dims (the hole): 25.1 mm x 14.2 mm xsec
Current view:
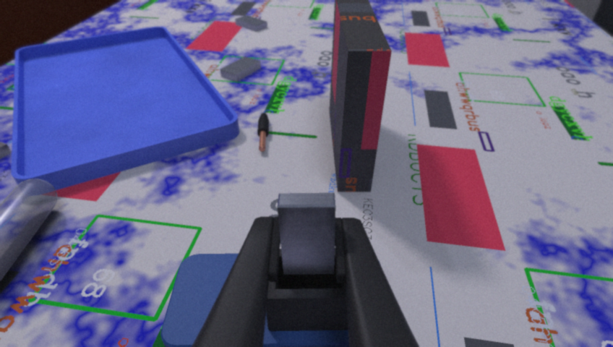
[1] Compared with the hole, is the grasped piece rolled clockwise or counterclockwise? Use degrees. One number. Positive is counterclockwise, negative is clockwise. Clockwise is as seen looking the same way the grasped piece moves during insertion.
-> -2
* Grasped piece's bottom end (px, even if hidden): (308, 267)
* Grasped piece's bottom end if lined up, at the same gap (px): (311, 266)
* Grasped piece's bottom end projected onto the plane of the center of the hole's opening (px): (308, 273)
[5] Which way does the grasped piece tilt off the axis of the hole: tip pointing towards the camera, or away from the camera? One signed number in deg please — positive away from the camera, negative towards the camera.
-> -1
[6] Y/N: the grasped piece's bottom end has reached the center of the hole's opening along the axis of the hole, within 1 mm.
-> No
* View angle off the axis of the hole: 37 degrees
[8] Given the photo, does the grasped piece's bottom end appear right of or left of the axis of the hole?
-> Left
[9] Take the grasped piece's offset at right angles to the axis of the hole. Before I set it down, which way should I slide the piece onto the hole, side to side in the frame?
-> Right
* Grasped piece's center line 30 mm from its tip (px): (306, 204)
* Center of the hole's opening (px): (311, 271)
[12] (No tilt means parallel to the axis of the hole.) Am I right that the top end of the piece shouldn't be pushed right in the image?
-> No
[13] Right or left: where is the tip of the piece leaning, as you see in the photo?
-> right
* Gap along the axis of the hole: 3 mm
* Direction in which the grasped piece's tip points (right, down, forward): [0.03, 0.79, 0.62]
